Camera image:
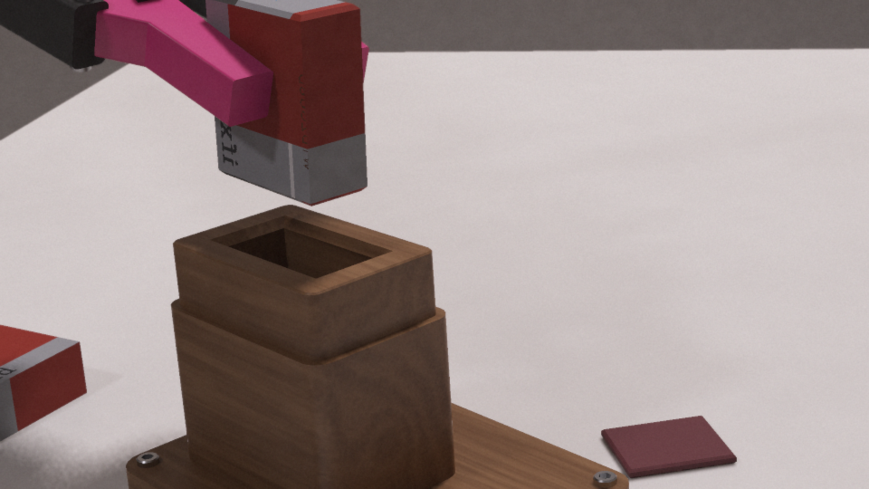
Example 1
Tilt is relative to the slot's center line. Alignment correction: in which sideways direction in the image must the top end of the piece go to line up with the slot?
Left

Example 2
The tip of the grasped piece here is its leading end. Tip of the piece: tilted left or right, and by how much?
Left by 2°

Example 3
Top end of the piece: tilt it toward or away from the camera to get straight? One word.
away

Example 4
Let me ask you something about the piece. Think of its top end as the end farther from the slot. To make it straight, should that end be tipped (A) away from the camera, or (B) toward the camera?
A
